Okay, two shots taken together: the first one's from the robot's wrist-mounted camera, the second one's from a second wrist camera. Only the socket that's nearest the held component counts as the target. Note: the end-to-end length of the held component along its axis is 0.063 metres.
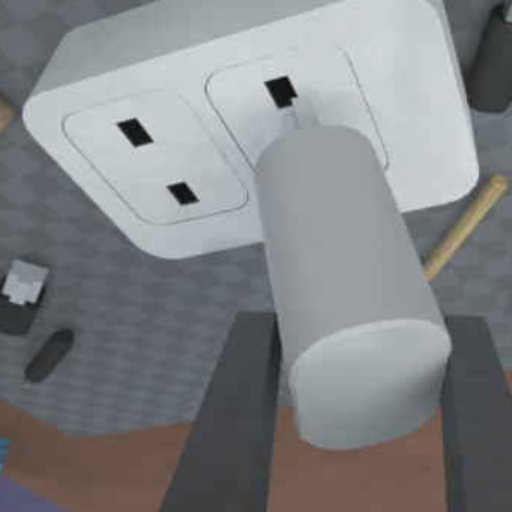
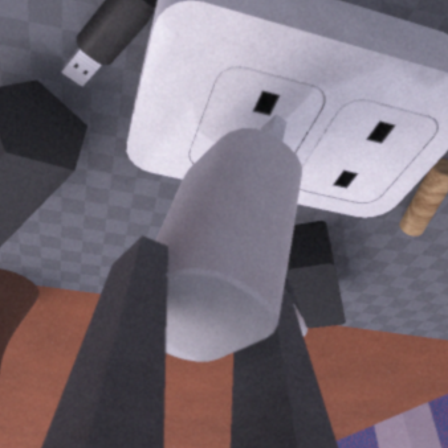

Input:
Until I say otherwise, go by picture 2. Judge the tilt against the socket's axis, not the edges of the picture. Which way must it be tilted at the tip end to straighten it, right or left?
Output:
left

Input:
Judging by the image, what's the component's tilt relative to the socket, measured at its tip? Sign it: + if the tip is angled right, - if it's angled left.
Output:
13°

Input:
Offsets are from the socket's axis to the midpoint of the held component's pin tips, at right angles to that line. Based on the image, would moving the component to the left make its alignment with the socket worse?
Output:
Yes

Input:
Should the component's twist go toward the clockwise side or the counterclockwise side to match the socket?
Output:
counterclockwise

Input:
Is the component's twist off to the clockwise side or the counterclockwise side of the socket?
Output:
clockwise

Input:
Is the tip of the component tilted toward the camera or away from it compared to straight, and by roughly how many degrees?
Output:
Away from the camera, 7°
